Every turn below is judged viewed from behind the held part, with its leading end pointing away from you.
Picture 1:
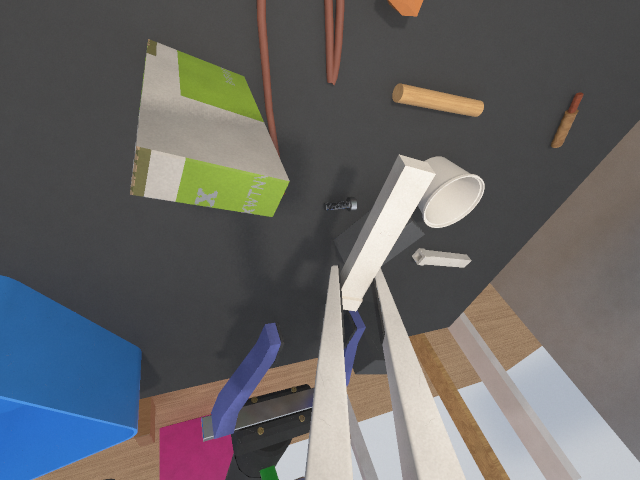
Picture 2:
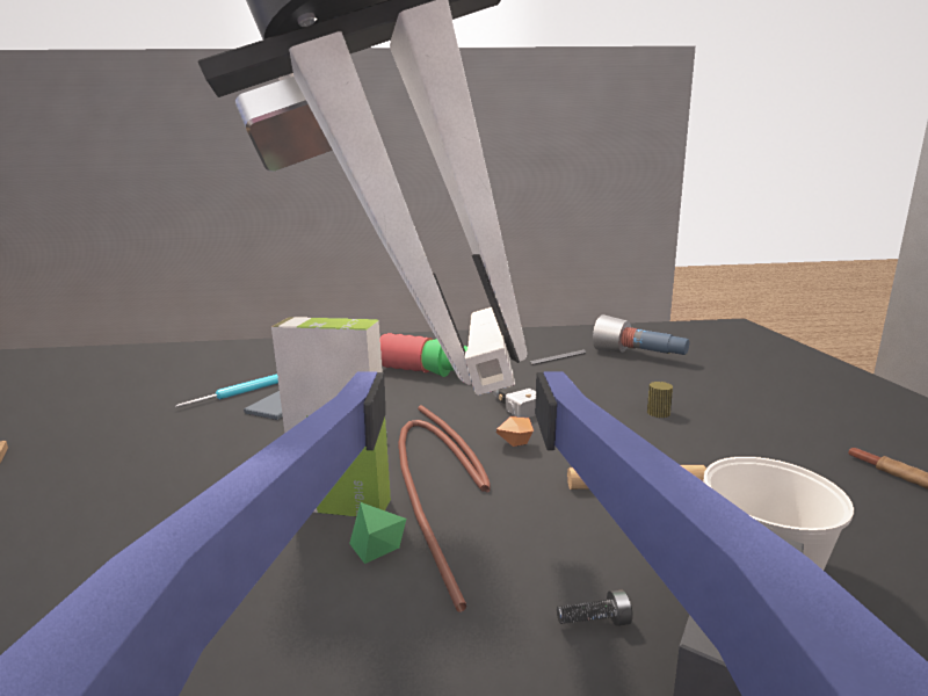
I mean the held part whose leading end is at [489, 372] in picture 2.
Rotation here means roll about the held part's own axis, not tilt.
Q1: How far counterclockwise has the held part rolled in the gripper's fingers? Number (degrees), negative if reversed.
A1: 4
